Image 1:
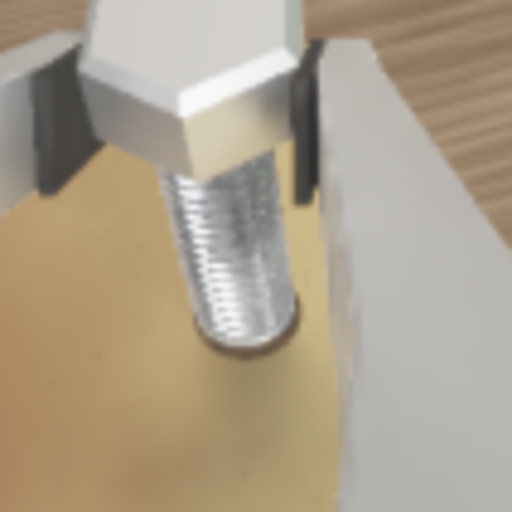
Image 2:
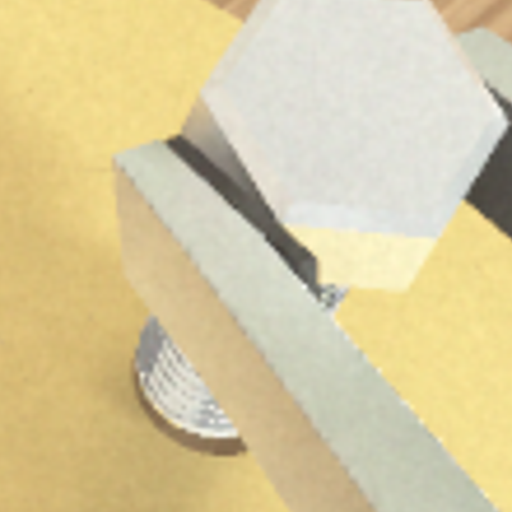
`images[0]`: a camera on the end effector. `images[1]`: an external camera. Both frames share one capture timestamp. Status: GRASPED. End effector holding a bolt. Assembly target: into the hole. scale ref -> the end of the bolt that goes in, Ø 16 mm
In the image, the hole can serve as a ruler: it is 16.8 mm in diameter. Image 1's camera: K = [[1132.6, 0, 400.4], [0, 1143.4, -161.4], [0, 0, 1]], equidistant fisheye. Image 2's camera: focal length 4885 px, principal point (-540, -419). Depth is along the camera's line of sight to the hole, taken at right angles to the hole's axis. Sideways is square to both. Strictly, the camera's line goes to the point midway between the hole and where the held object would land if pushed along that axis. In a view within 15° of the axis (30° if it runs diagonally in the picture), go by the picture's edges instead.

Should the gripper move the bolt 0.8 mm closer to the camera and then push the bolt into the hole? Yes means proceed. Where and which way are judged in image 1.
Yes. It's already straight, so go ahead.
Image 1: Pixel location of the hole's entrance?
(247, 313)
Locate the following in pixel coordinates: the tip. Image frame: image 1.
(244, 304)
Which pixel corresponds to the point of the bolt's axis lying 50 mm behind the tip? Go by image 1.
(201, 85)
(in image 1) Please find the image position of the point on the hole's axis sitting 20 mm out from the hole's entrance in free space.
(233, 237)
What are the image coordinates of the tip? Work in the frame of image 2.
(209, 369)
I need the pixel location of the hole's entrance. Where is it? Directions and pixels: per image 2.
(213, 379)
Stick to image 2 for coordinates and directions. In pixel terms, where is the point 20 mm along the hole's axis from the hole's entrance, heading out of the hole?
(256, 295)
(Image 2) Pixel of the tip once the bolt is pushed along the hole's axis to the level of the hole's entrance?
(207, 374)
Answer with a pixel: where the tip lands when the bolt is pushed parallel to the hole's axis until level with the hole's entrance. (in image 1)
(245, 309)
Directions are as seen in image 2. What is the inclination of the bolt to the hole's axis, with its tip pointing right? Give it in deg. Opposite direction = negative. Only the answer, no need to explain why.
-1
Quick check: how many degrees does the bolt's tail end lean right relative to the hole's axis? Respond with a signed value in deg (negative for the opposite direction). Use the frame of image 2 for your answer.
1
